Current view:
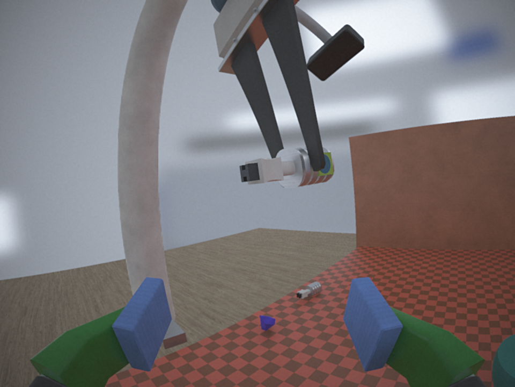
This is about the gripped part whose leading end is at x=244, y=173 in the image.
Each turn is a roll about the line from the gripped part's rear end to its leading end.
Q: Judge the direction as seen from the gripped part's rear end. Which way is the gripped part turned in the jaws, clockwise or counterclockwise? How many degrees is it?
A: Counterclockwise, 15.5°
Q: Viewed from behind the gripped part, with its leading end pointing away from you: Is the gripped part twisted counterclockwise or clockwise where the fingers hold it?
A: Counterclockwise
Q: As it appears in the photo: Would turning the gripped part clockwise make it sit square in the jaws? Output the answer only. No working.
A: No
